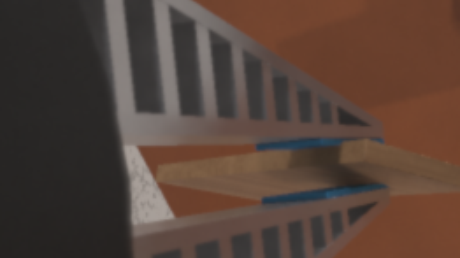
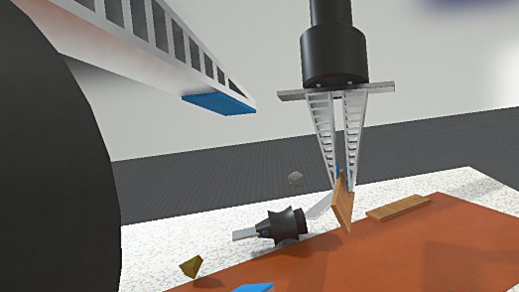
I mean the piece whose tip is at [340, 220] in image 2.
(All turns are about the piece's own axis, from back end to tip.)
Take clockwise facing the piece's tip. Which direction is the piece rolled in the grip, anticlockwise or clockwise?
Anticlockwise
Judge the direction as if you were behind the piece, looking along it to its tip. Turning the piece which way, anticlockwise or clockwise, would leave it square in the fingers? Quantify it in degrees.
16.7° anticlockwise
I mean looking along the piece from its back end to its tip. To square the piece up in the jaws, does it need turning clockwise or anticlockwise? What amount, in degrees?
16.7° anticlockwise
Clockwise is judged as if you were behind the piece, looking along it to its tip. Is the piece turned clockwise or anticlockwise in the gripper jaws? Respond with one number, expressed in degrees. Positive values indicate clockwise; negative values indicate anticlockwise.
16.7
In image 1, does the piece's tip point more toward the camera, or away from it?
Away
